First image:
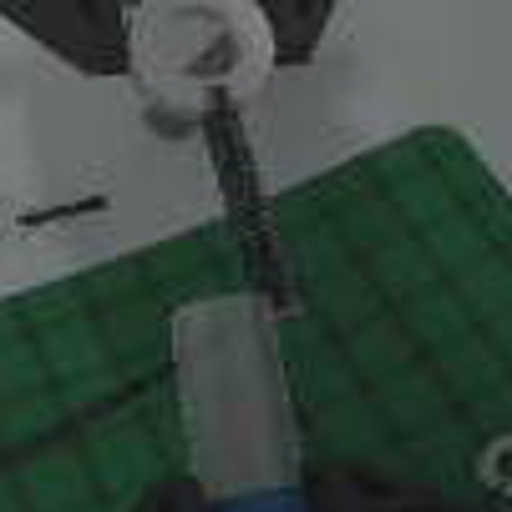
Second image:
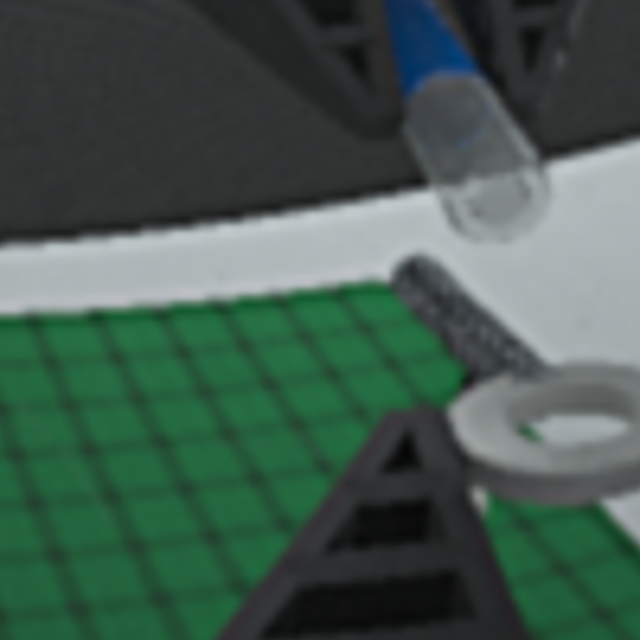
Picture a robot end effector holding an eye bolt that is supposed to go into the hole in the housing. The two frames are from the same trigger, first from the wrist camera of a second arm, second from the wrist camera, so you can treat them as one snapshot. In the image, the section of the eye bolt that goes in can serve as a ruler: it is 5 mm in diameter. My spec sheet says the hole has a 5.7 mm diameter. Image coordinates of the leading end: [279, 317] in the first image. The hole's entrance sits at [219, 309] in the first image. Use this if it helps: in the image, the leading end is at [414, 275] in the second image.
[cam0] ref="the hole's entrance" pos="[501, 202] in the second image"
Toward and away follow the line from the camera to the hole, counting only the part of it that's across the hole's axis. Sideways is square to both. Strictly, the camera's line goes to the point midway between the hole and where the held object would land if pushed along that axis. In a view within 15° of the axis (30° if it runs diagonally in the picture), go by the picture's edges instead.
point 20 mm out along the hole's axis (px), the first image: [191, 147]
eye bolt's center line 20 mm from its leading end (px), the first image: [232, 157]
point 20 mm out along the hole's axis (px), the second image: [564, 307]
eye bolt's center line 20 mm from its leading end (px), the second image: [496, 356]
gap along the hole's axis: 0.6 mm
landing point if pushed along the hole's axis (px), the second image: [413, 272]
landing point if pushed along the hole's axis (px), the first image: [280, 322]
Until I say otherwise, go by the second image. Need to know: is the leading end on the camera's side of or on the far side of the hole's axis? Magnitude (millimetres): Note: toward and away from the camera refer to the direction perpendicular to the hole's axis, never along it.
3.2 mm to the far side
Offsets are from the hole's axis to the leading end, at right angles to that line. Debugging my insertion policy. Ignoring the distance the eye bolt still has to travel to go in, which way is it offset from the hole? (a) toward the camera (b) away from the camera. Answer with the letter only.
b
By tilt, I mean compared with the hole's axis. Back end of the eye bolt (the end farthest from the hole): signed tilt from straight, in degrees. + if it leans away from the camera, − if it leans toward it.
-5°
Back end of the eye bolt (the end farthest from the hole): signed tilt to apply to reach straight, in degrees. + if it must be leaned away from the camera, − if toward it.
5°
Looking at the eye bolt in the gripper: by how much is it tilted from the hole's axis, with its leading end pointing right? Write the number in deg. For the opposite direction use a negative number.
-10
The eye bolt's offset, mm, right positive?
-10.1 mm
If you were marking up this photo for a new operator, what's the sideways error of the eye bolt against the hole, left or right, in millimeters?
Left, 10.1 mm
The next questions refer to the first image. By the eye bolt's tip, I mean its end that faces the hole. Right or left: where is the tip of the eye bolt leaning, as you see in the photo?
right
